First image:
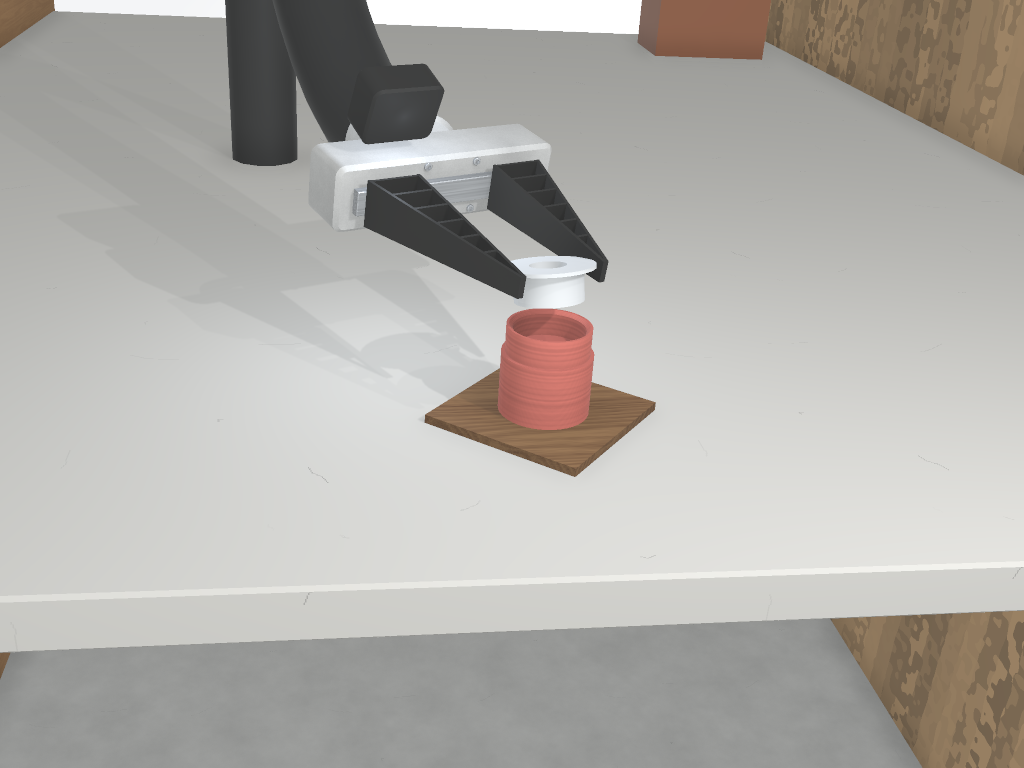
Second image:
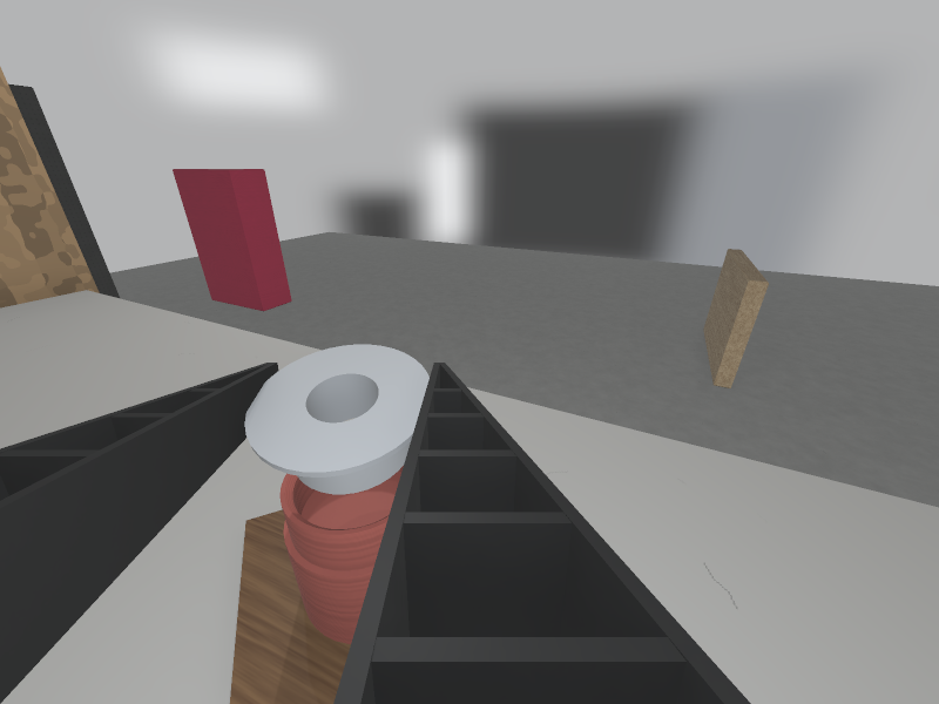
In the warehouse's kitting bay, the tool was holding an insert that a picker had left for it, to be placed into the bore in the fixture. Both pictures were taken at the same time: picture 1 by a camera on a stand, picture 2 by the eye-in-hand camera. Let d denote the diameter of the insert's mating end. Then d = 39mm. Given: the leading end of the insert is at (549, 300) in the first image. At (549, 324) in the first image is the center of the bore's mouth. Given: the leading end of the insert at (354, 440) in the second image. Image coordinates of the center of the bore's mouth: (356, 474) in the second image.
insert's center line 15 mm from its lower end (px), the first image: (548, 273)
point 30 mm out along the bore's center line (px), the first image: (554, 274)
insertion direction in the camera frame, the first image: [-0.06, 0.90, 0.44]
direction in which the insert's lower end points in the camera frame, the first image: [0.05, 0.96, 0.28]
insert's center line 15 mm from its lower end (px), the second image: (346, 408)
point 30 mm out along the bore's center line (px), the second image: (344, 400)
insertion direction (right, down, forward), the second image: [0.00, 0.90, 0.44]
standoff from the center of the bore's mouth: 15 mm
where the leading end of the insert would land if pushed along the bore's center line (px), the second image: (360, 475)
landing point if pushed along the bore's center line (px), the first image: (547, 325)
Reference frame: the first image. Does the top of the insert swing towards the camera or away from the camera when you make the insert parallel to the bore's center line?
towards
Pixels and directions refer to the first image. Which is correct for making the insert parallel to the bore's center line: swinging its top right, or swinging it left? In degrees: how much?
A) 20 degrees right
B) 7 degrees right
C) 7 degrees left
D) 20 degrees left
B
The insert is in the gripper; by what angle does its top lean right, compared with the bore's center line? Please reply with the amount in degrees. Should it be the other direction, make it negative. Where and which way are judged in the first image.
-7
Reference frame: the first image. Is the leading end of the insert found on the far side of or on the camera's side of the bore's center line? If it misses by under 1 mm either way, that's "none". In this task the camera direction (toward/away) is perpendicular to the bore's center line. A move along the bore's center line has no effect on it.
none
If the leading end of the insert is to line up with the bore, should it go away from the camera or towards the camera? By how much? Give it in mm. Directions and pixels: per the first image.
away, 1 mm
